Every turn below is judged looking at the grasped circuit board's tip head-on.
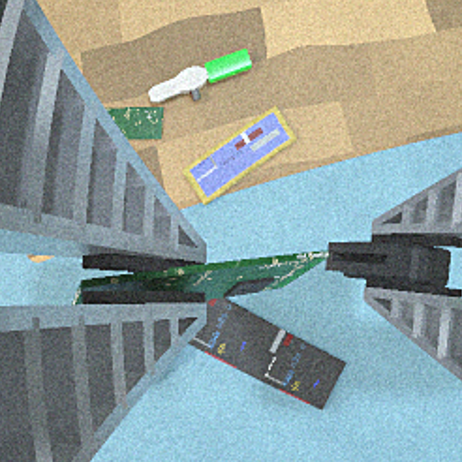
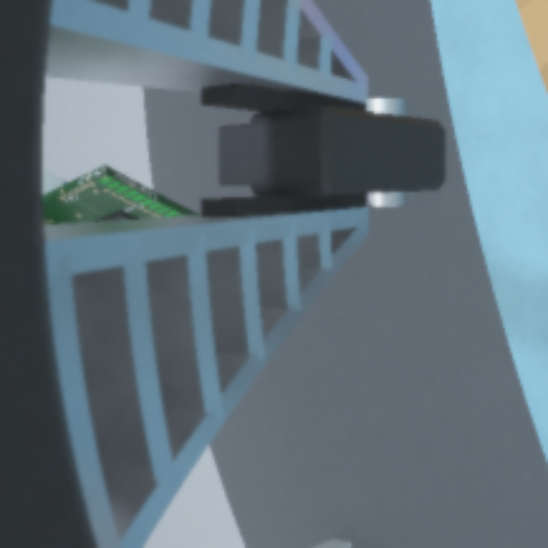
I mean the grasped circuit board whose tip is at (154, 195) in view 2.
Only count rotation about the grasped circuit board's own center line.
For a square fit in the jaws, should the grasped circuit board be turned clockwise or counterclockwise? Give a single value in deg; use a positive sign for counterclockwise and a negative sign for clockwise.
17

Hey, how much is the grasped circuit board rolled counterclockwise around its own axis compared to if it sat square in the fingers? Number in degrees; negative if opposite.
-17
